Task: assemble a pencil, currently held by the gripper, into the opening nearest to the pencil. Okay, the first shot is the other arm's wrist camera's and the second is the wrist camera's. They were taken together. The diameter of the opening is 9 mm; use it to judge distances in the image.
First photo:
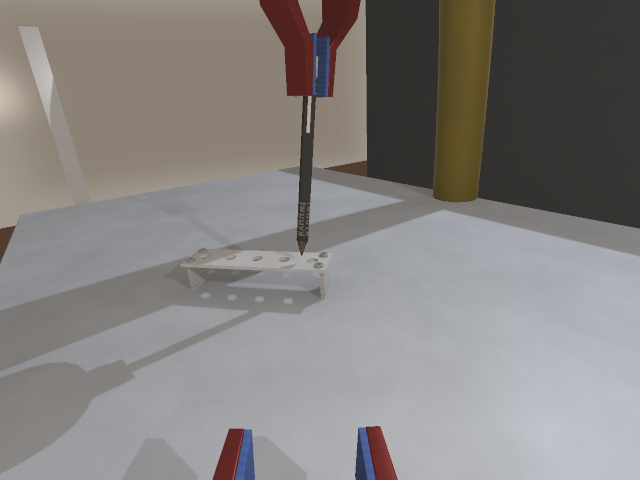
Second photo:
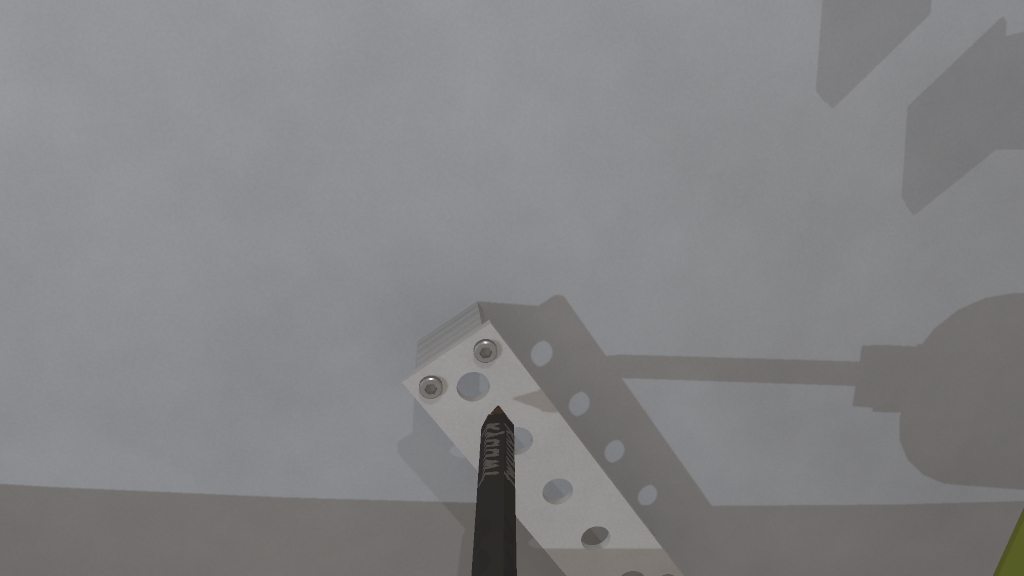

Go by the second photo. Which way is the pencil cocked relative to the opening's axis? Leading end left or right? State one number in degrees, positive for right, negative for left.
6
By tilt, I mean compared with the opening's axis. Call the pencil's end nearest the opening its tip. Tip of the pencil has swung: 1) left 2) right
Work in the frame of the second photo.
2
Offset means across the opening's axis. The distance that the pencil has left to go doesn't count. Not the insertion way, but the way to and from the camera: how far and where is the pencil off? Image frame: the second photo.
4 mm too far from the camera
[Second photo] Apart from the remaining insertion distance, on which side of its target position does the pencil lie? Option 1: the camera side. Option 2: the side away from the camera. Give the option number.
2
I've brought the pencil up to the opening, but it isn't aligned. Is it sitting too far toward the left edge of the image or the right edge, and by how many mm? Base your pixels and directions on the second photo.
The right edge, 6 mm
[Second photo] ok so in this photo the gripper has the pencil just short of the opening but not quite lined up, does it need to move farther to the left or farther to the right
farther to the left
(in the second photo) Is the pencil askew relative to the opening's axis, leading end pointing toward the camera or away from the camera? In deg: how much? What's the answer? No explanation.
4° away
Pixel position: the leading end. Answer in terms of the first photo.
(301, 255)
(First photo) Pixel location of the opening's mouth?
(311, 260)
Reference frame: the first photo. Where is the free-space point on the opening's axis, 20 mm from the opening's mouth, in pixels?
(309, 235)
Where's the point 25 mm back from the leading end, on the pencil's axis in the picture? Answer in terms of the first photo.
(303, 222)
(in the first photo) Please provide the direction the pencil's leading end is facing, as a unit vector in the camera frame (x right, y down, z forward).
[-0.06, 0.94, 0.33]
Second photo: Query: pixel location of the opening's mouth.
(473, 386)
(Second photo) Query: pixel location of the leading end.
(498, 406)
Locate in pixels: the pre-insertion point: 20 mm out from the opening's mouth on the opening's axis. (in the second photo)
(478, 425)
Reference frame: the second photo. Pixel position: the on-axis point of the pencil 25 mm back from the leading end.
(496, 454)
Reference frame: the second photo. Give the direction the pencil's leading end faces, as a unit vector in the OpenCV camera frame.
[-0.01, -0.30, 0.95]
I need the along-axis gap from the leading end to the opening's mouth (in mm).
5
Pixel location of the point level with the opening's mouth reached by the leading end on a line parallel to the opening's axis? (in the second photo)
(496, 397)
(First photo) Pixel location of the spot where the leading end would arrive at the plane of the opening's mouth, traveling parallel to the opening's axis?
(302, 262)
